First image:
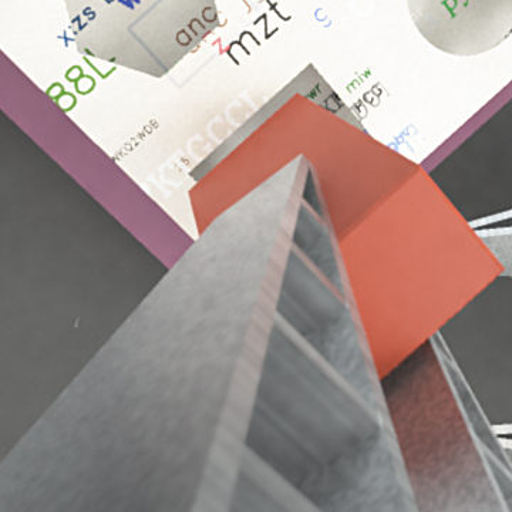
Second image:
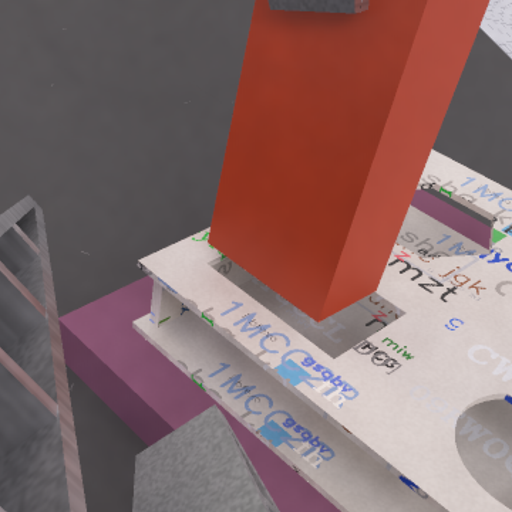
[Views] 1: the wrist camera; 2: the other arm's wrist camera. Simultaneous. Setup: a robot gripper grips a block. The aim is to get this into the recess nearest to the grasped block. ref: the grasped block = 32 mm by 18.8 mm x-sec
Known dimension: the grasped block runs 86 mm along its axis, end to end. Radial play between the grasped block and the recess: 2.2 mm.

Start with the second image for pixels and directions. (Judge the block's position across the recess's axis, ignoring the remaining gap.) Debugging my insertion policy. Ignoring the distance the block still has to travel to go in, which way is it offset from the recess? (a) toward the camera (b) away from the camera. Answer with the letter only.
b
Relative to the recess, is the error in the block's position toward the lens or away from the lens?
Away from the lens
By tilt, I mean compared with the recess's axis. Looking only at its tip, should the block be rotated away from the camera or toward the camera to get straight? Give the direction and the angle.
Away from the camera, 3°
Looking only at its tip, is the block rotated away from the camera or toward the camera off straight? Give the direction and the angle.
Toward the camera, 3°
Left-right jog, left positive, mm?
-4.0 mm
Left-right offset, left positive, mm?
4.0 mm
